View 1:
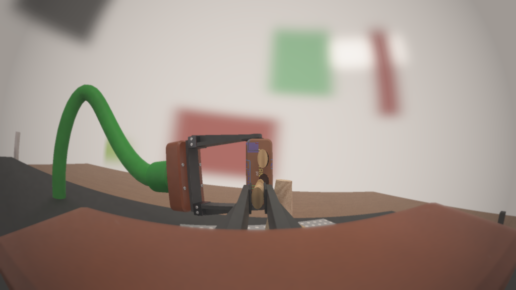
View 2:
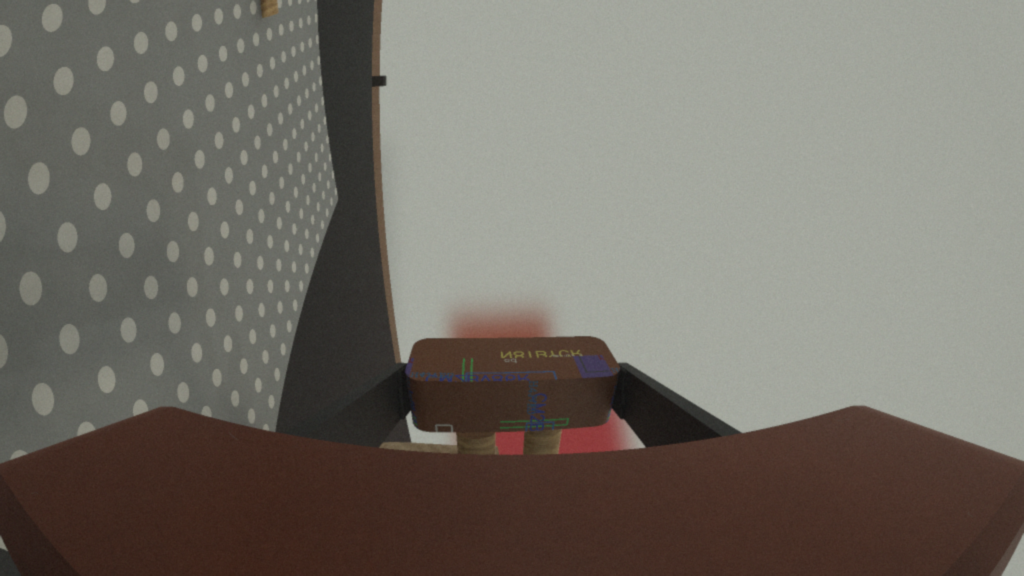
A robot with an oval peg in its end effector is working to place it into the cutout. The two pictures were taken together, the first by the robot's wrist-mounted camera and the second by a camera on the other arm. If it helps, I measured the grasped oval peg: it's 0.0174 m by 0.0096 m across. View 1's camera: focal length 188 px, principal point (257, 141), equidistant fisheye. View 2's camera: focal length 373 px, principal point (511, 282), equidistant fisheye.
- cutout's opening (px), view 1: (263, 182)
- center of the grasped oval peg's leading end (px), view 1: (260, 186)
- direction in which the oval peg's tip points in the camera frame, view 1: [0.05, 0.10, 0.99]
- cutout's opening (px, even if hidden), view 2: (483, 402)
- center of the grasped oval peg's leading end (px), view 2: (475, 431)
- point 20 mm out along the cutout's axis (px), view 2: (483, 436)
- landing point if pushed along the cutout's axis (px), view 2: (475, 407)
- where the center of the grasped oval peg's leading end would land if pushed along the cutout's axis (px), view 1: (260, 185)

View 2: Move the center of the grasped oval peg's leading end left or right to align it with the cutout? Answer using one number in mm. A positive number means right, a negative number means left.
3.6

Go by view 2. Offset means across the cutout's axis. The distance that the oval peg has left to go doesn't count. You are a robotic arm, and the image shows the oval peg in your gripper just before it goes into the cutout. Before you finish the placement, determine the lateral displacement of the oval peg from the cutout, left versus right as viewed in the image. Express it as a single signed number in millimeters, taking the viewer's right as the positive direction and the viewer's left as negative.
-3.6 mm

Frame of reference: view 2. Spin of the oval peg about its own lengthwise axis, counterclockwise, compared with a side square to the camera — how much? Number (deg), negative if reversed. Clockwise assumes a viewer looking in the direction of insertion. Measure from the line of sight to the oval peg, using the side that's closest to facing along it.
1

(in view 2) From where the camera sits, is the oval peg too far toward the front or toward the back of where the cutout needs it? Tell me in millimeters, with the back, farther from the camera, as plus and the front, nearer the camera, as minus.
-3.4 mm
